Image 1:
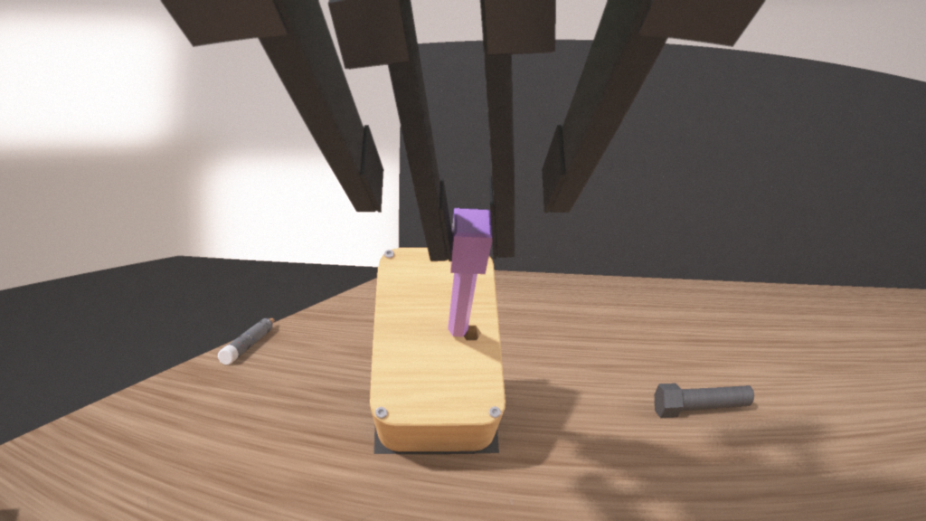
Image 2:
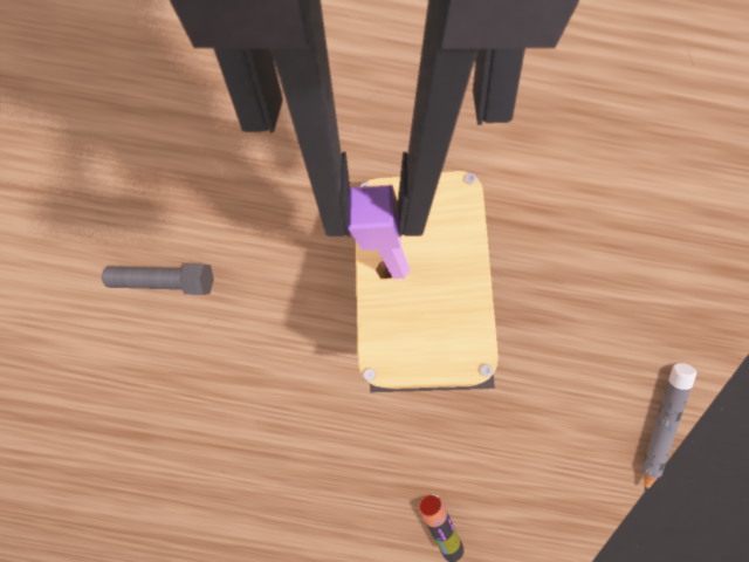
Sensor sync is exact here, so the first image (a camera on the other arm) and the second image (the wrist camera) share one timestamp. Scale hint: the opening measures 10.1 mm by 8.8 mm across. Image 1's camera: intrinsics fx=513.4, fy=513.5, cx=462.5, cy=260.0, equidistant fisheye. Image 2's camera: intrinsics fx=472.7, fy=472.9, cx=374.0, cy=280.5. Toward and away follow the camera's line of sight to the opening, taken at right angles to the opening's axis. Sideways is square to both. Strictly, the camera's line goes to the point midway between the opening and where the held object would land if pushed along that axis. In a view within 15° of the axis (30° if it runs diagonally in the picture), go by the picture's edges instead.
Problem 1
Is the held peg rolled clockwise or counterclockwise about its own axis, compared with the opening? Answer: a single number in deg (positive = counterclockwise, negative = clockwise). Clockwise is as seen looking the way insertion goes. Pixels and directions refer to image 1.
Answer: -2
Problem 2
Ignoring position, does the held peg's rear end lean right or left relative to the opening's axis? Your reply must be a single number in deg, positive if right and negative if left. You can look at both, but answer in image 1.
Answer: 1
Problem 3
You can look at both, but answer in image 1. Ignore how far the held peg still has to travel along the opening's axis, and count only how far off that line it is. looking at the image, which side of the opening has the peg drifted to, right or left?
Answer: left
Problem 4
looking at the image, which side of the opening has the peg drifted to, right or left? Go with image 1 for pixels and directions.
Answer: left
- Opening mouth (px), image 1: [471, 332]
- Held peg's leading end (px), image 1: [457, 329]
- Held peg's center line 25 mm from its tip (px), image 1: [461, 301]
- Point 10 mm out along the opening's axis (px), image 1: [472, 322]
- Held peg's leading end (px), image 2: [399, 269]
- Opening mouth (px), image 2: [385, 270]
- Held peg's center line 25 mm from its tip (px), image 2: [392, 254]
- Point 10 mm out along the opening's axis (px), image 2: [382, 264]
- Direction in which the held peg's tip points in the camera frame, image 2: [0.16, 0.23, 0.96]
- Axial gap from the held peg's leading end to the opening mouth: 0.2 cm
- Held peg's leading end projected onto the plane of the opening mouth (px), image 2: [399, 271]
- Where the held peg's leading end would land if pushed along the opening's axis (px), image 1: [457, 331]
